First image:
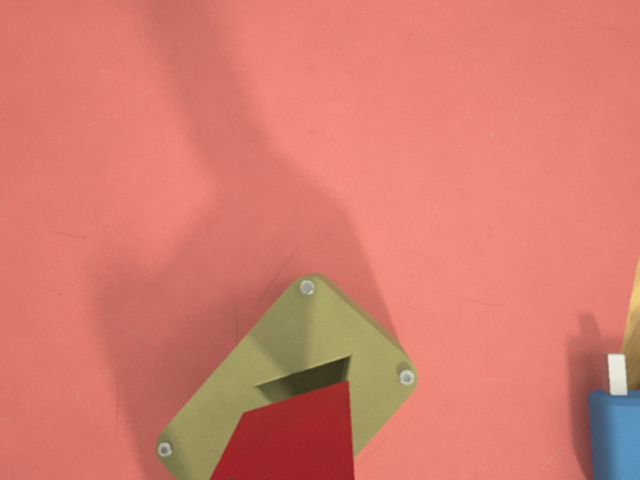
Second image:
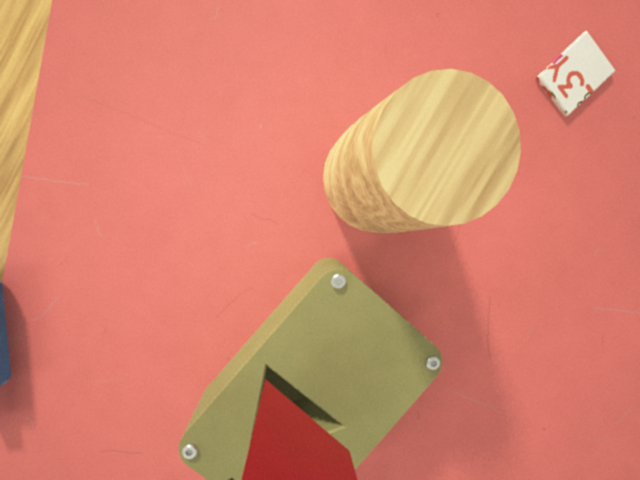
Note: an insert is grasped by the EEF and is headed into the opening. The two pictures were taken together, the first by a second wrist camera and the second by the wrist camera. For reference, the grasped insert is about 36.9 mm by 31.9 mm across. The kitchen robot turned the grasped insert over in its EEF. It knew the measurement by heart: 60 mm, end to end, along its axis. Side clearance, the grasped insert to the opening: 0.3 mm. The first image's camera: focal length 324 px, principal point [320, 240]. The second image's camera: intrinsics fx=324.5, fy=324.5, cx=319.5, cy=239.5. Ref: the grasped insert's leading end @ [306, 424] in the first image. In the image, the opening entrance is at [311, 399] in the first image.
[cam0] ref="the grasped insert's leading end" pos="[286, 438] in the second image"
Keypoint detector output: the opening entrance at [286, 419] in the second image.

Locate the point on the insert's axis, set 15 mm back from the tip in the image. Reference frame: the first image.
[301, 457]
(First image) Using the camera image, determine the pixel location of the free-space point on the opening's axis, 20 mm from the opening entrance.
[304, 427]
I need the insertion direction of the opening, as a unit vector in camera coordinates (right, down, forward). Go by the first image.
[0.08, 0.06, 1.00]
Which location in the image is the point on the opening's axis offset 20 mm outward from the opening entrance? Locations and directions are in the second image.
[285, 459]
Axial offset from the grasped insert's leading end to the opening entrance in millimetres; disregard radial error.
13.6 mm
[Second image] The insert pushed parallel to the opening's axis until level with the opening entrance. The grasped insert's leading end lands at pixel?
[286, 413]
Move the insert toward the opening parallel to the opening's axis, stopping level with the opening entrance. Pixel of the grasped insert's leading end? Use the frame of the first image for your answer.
[310, 405]
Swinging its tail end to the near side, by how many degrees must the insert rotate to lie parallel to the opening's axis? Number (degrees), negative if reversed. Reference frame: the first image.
6
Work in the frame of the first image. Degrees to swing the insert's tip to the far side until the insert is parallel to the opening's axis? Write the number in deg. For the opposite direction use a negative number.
6
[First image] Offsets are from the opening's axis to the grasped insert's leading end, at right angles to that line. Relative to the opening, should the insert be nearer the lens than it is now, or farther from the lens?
Nearer
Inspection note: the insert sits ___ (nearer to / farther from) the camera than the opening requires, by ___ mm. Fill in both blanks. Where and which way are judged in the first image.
Farther from, 2.1 mm
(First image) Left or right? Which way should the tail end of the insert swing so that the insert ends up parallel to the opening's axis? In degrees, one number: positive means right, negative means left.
-3
